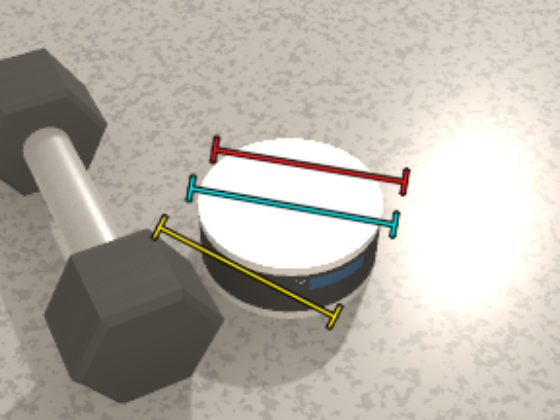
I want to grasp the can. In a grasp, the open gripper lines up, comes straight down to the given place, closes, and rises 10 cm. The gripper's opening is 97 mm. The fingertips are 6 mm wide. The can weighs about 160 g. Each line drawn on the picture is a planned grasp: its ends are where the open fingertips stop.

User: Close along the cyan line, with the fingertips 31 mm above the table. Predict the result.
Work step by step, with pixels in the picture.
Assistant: Open fingertips: (191, 188) and (394, 224)
Way in: clear.
The fingers overlap it by 4 mm from their tips.
Width at the pads: 84 mm
Once gripped, the pads press on it head-on.
Weight: about 160 g
Center of mass: (289, 225), 3 mm horizontally from the middle of where it's gripped
The pads can hold that.
Answer: It's held firmly, and lifts cleanly.
